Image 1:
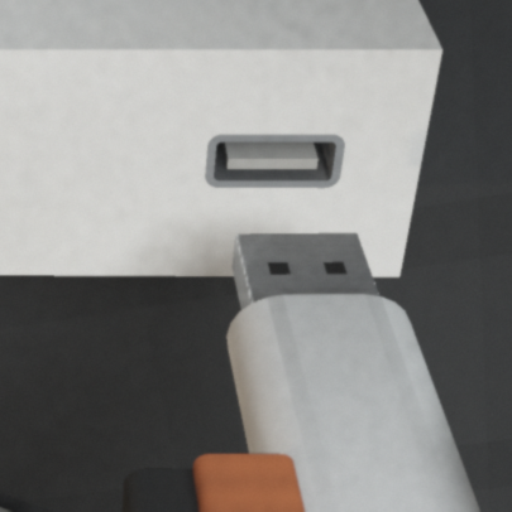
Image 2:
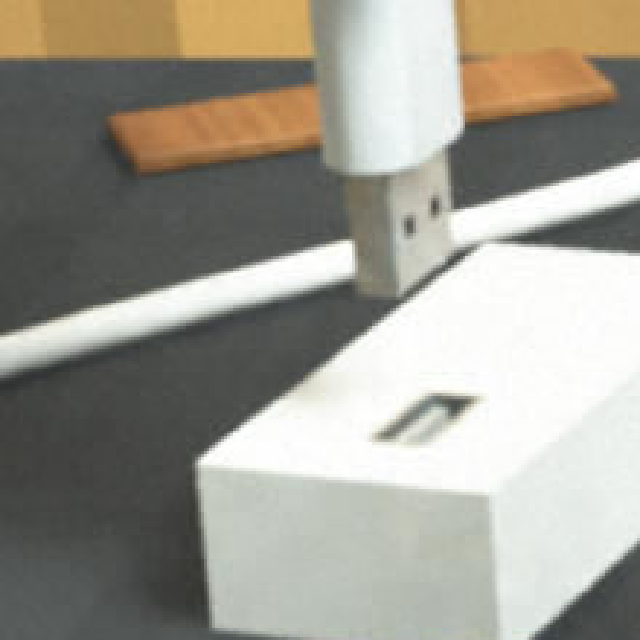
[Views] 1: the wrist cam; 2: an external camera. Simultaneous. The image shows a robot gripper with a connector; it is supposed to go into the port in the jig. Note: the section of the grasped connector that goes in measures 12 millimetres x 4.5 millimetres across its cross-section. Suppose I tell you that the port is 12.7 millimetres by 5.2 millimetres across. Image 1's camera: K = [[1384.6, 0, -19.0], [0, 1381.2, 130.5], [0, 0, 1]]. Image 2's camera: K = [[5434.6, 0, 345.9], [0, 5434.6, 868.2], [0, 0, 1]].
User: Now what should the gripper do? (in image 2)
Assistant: Move the connector 0.8 mm to the right. Then push it straight in.

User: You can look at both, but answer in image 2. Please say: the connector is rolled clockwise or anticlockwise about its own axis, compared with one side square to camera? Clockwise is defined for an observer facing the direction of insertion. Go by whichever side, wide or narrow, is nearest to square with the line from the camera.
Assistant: Clockwise
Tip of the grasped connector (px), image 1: [294, 249]
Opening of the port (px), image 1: [274, 161]
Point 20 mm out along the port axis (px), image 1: [304, 281]
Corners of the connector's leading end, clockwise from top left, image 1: [235, 232], [357, 231], [352, 266], [231, 267]
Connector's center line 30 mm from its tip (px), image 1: [359, 479]
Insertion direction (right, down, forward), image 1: [0.03, -0.55, 0.83]
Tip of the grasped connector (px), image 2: [405, 273]
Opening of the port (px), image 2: [426, 418]
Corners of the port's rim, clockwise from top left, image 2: [371, 440], [431, 393], [480, 397], [421, 445]
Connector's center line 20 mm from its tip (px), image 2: [386, 64]
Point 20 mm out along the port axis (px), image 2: [409, 212]
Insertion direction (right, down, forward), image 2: [0.08, 0.90, 0.42]
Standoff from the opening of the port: 14.1 mm
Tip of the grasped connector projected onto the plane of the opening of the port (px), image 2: [417, 418]
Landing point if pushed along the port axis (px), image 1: [273, 168]

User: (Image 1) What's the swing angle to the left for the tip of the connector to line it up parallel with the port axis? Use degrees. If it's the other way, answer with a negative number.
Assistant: -1.2
